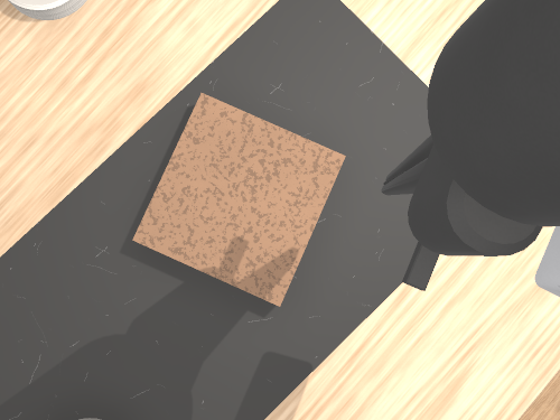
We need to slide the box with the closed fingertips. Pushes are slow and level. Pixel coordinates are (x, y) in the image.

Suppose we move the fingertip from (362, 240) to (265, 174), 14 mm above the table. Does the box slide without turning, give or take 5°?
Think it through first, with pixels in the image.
In the image, it goes mostly left.
The center of mass is at (240, 199).
The push's line passes above the center of mass.
Pushing left, above the center of mass, turns it counterclockwise.
Answer: No
